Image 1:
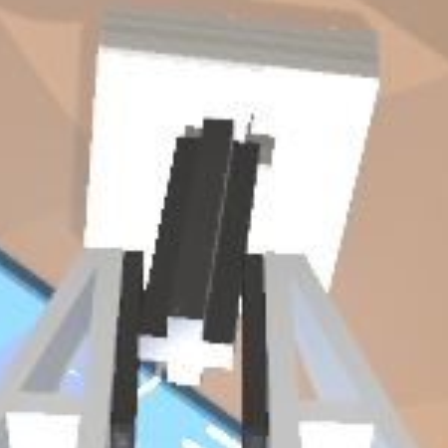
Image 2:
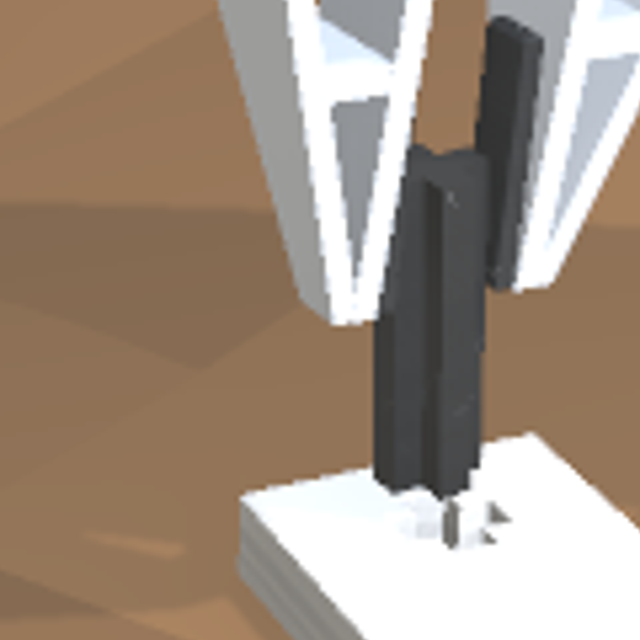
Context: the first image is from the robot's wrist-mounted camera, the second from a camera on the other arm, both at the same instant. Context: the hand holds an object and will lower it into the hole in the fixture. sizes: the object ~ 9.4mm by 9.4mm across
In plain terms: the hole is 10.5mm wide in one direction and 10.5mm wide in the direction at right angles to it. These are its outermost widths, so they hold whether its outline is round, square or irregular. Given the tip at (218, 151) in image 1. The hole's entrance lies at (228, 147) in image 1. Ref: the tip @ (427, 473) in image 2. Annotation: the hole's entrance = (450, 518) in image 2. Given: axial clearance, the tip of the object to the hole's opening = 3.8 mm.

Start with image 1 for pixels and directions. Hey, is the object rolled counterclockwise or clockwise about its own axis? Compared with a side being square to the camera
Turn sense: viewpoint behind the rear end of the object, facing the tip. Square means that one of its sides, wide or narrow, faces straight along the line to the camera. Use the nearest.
Counterclockwise
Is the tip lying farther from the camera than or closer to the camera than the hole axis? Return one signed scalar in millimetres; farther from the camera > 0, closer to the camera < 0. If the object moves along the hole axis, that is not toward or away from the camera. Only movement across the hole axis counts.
-2.5
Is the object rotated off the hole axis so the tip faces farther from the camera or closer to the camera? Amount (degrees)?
0 degrees
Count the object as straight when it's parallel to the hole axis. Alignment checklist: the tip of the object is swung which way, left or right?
right
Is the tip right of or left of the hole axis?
Left
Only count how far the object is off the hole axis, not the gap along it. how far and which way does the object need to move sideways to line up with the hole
1.2 mm right
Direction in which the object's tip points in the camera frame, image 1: [0.14, -0.68, 0.72]
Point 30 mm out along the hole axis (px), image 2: (474, 220)
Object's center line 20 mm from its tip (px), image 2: (430, 279)
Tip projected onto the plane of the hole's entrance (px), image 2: (425, 508)
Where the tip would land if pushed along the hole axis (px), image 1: (219, 130)
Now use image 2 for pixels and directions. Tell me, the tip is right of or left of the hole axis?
Left
